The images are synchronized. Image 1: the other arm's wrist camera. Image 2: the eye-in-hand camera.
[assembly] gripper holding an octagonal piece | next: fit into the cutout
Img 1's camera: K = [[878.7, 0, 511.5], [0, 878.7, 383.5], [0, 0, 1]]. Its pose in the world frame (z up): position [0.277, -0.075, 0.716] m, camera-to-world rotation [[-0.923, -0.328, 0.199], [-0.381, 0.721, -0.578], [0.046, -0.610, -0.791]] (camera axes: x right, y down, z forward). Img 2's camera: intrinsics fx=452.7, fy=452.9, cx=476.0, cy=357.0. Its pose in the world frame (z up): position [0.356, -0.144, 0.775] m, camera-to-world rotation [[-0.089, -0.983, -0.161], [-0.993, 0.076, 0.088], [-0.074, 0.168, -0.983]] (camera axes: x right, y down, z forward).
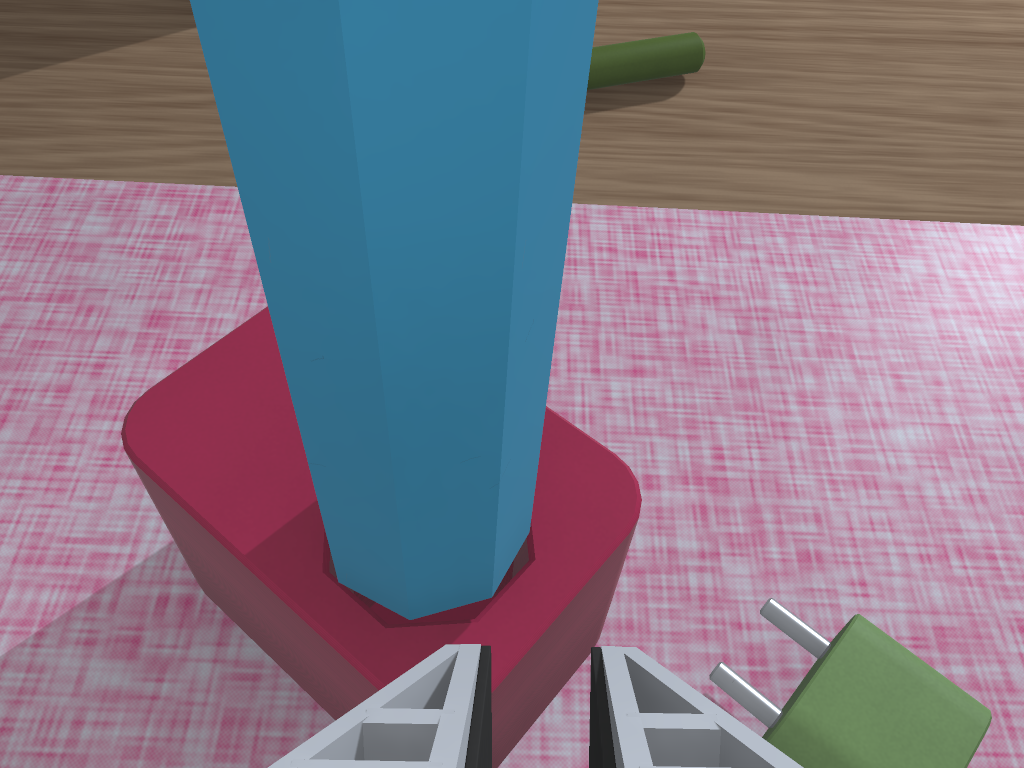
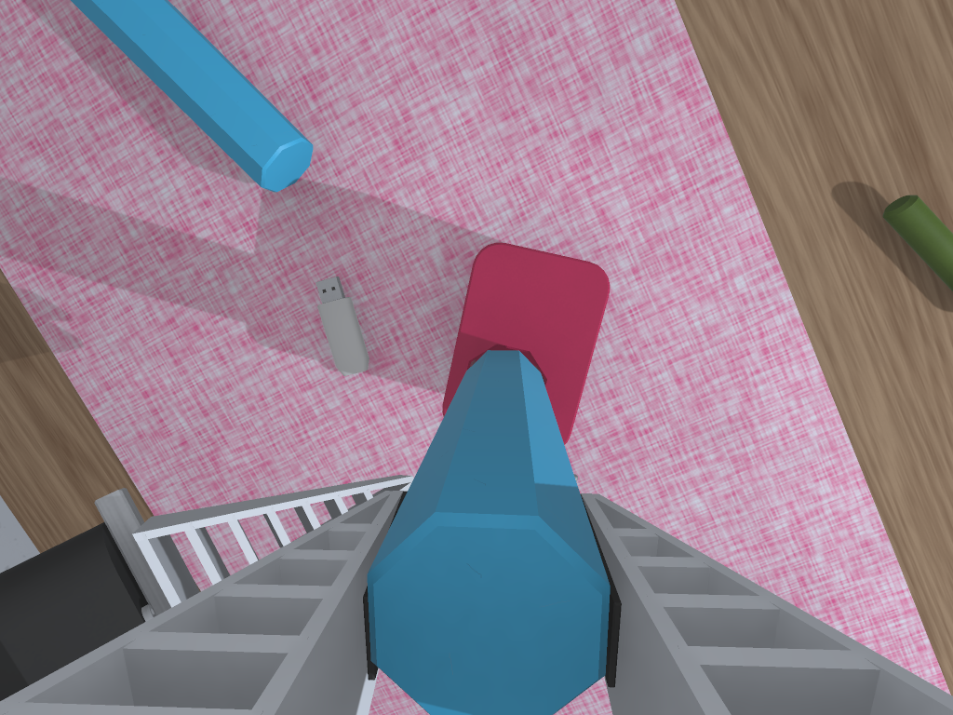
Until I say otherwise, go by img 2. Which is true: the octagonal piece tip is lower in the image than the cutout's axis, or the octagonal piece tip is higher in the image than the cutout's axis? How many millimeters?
Higher, 0.1 mm
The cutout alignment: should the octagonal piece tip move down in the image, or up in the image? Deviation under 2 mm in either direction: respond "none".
none
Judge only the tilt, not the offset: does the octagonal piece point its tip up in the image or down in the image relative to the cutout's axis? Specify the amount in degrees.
0°
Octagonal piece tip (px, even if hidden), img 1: (426, 525)
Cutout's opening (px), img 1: (428, 526)
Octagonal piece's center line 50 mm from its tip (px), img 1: (413, 325)
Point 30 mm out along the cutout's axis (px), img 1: (422, 423)
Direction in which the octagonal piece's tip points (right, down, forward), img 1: [-0.05, 0.61, 0.79]
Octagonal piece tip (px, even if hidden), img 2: (503, 386)
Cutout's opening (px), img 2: (504, 386)
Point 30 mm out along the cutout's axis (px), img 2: (503, 404)
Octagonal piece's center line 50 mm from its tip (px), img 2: (500, 422)
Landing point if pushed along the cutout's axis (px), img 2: (503, 385)
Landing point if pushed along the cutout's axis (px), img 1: (426, 528)
